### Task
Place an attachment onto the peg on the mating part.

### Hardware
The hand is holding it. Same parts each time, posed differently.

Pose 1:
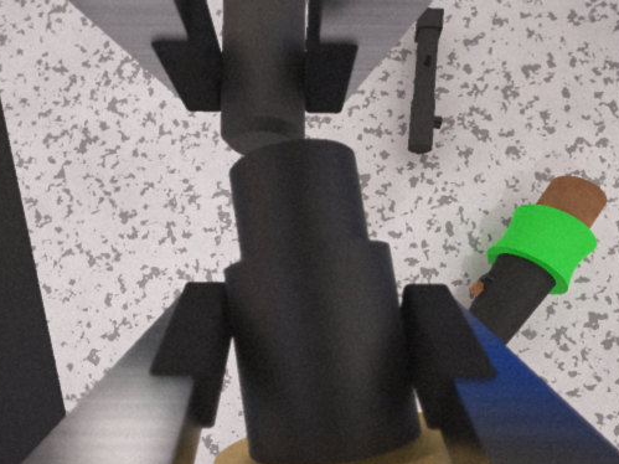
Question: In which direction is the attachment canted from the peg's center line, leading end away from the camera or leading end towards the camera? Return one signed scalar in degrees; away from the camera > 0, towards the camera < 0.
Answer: 1

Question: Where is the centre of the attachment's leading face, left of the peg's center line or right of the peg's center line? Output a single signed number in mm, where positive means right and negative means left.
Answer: 6

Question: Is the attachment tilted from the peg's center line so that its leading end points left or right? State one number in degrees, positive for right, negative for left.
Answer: -9

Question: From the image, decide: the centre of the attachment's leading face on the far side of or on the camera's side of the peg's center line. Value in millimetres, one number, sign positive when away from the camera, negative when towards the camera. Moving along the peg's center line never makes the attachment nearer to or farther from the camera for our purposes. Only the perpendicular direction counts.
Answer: -9
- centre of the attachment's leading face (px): (291, 167)
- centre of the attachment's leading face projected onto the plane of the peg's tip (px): (292, 126)

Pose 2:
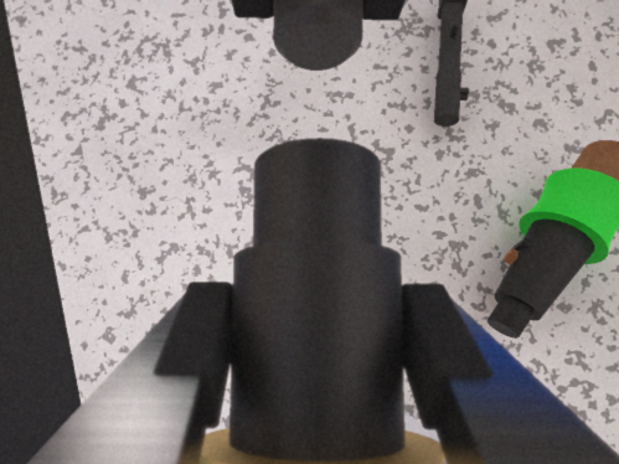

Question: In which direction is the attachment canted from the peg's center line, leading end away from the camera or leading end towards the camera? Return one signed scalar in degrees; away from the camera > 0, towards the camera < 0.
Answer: 0

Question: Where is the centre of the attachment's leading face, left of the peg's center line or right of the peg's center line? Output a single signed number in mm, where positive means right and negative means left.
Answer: 0

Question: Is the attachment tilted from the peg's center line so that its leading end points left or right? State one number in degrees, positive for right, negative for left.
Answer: 0

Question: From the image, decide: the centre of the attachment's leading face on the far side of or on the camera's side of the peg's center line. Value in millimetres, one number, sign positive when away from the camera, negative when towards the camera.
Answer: 0
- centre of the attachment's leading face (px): (316, 167)
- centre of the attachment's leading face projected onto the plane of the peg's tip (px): (317, 49)

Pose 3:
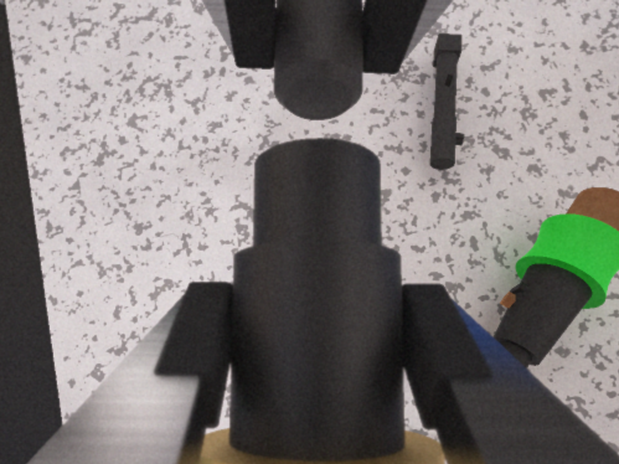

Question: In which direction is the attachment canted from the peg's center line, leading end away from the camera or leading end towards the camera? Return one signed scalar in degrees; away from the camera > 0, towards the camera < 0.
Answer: -4

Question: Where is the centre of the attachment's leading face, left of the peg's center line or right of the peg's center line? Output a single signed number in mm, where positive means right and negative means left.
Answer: 0

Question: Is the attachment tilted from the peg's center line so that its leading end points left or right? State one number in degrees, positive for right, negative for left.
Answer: -1

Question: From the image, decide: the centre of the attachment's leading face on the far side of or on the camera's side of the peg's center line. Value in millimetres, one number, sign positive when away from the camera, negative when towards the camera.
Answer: 0
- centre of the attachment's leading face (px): (316, 167)
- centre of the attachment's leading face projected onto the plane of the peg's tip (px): (317, 99)
